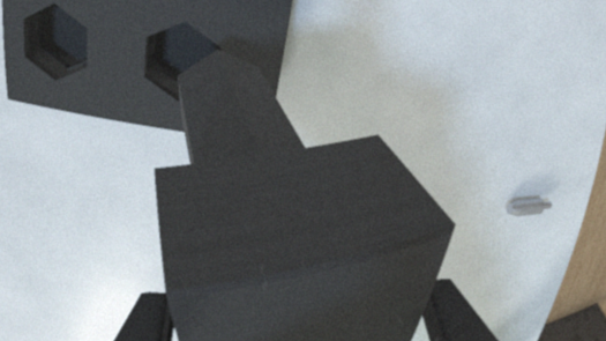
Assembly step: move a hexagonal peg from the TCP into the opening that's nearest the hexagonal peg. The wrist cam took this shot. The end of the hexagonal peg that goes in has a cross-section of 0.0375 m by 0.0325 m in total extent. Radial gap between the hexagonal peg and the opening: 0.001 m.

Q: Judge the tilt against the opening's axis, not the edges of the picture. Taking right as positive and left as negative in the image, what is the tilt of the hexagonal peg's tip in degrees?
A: -14°
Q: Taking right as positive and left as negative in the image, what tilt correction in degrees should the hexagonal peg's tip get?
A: 14°
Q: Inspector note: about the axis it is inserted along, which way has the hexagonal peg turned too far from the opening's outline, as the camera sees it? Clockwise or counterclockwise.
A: counterclockwise
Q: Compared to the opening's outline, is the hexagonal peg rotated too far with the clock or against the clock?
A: against
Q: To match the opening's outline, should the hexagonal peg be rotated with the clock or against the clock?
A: with
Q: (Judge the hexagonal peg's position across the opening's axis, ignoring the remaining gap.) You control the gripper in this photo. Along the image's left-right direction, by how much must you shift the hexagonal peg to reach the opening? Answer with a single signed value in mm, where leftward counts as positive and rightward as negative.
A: +19.4 mm
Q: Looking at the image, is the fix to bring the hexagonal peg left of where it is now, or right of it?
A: The fix is to bring it left.
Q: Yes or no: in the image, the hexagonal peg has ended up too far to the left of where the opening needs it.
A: No
